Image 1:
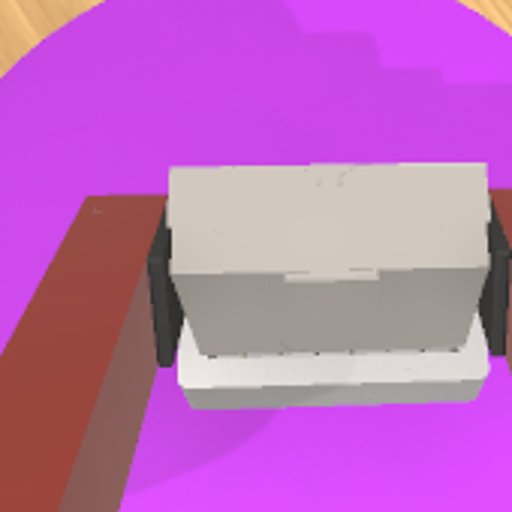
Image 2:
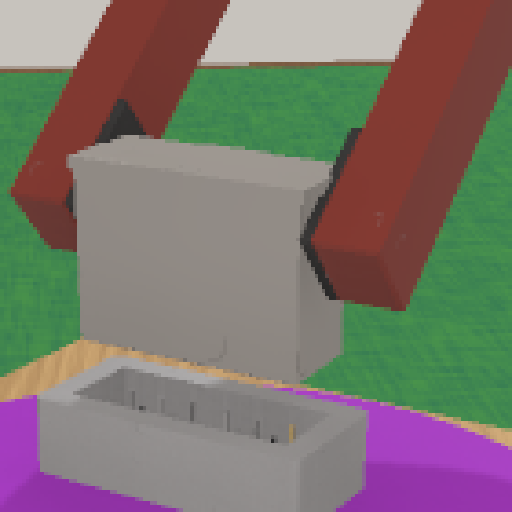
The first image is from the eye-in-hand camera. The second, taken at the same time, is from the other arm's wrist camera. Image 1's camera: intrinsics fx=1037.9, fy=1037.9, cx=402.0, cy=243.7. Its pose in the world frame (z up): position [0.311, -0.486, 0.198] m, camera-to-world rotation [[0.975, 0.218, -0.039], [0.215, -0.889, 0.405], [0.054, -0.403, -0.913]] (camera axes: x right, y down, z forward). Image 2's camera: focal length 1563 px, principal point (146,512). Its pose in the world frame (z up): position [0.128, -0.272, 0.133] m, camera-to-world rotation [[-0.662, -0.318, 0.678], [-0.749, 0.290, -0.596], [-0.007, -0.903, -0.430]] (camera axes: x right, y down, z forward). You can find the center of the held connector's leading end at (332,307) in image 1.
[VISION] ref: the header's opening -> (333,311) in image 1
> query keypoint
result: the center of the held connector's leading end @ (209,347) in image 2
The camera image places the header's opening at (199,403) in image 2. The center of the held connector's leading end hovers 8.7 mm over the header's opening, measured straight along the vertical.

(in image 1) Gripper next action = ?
Tilt the held connector's top 2 deg to the near side, pivoting on its bottom. Shift the held connector 3 mm to the far side. Then slide it straight in.
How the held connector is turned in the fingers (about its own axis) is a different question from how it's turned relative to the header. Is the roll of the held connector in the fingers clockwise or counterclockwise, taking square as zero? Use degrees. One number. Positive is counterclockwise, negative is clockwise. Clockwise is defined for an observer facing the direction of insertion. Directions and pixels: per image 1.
0
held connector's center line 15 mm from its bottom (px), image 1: (331,265)
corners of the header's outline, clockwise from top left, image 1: (210,271), (452,265), (458,352), (207,359)
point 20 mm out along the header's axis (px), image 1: (332,262)
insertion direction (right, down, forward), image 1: [-0.05, 0.40, 0.91]
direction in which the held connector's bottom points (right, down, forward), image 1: [-0.05, 0.44, 0.90]
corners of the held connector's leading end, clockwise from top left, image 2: (81,340), (132,312), (341,355), (296,387)
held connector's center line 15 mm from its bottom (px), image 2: (208,255)
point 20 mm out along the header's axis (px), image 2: (200,282)
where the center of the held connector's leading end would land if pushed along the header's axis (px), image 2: (208,398)
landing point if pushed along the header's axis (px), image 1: (333,326)
